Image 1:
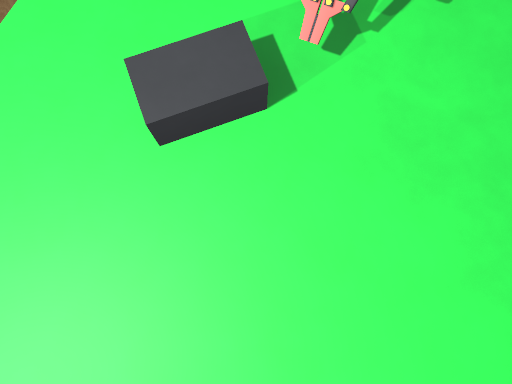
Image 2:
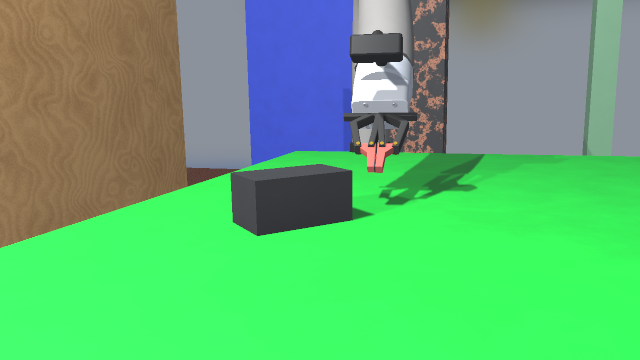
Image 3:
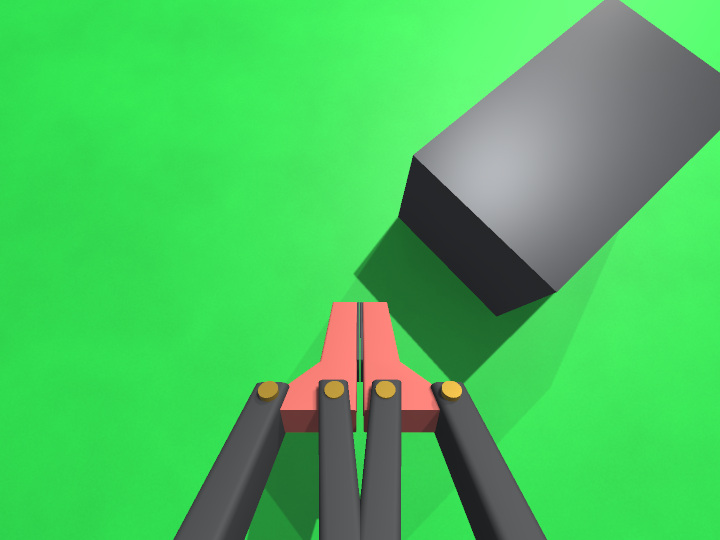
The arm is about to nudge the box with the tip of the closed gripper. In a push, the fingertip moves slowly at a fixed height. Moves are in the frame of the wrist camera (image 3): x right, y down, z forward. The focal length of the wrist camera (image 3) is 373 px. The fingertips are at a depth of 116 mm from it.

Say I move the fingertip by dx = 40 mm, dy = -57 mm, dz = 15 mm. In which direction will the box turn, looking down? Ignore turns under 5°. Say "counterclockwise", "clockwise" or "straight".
clockwise
